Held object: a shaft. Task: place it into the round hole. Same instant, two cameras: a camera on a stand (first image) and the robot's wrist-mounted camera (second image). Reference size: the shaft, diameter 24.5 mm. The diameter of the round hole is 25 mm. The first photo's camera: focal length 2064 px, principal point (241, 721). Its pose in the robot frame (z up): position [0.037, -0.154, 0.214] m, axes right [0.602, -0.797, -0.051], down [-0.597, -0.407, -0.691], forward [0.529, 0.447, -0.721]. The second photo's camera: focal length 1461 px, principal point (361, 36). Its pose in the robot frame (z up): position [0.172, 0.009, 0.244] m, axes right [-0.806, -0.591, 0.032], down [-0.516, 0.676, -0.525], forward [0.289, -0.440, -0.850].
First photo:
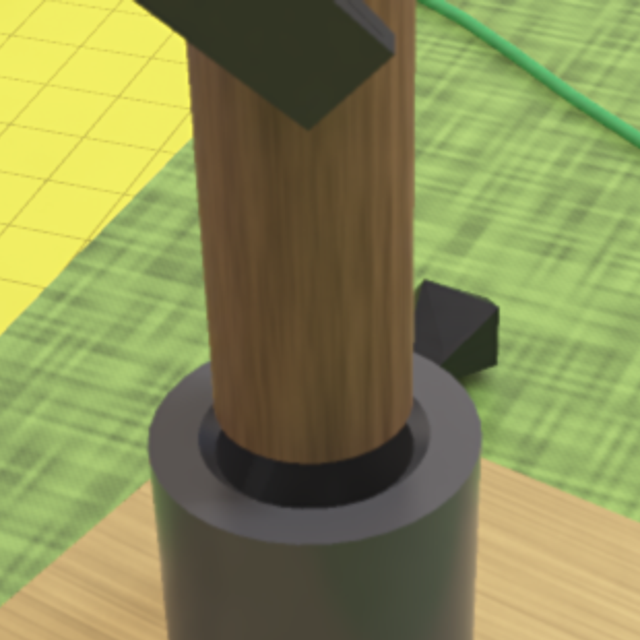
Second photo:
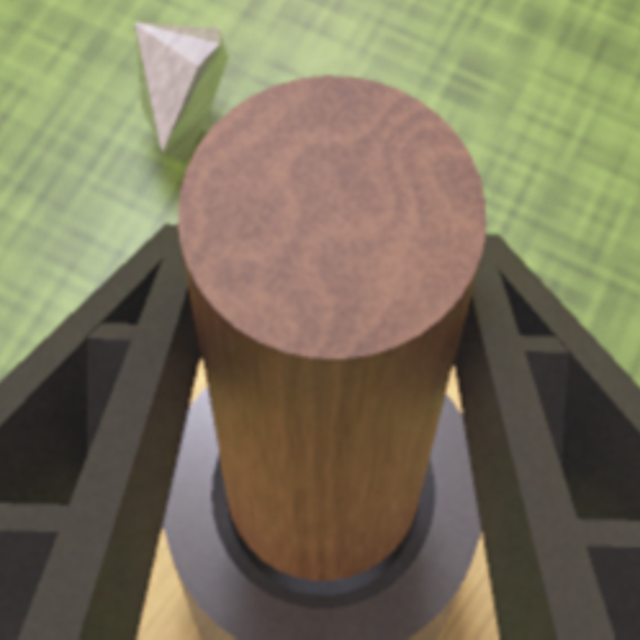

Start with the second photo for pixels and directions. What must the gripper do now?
It's lined up and straight, so slide it straight in.

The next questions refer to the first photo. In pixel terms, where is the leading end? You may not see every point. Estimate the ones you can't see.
(313, 400)

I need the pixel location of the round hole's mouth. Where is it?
(313, 433)

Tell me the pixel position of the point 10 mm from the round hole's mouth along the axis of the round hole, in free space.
(311, 368)

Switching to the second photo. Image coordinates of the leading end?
(323, 478)

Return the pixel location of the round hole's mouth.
(323, 490)

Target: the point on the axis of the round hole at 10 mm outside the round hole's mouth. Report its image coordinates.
(324, 468)

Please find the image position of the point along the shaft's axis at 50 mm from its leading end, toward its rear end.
(328, 340)

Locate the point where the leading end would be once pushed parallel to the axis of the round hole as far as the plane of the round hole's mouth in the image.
(323, 489)

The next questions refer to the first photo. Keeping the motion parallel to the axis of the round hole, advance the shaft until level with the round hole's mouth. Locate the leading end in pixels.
(314, 433)
